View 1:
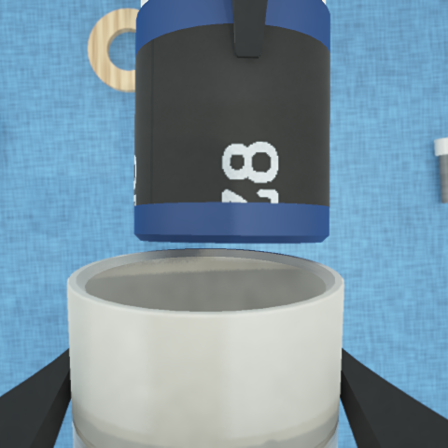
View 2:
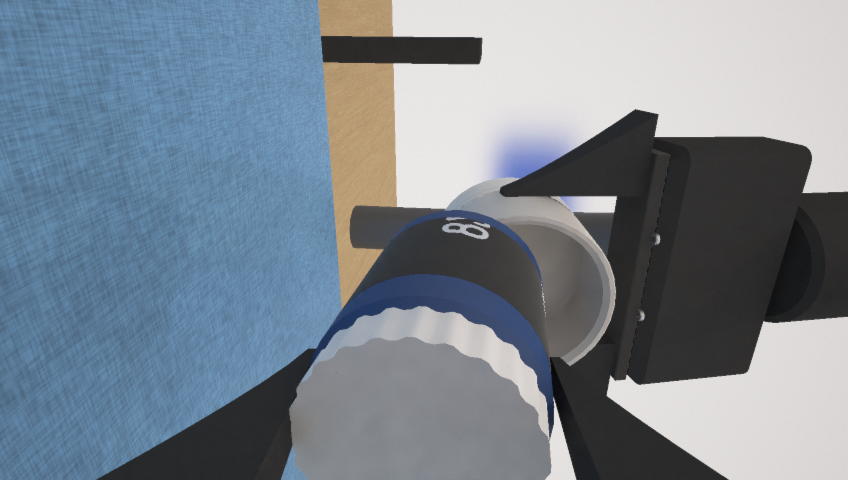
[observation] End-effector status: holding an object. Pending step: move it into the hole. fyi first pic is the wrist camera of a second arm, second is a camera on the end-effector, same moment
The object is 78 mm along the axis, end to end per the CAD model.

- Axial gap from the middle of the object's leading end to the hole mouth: 4 mm
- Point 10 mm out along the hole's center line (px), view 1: (205, 232)
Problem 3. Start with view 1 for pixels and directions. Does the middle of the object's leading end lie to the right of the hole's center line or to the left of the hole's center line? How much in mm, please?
Right, 7 mm
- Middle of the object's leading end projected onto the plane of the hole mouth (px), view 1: (230, 253)
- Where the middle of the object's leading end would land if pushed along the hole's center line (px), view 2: (457, 282)
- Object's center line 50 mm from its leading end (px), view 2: (435, 372)
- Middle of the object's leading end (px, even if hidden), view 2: (458, 287)
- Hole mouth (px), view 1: (205, 272)
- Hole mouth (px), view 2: (521, 303)
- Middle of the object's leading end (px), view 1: (230, 240)
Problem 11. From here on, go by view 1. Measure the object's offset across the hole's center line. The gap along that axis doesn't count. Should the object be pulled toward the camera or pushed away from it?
pulled
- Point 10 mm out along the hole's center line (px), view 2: (526, 317)
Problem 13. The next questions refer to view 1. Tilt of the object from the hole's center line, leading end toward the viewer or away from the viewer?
Toward
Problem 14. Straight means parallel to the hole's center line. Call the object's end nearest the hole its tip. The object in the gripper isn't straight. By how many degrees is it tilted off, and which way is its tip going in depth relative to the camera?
8.2°, tip toward the camera
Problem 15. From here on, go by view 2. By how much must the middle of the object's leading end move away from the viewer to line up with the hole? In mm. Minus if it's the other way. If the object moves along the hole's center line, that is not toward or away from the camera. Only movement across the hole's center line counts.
13
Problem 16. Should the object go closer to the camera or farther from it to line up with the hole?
Farther
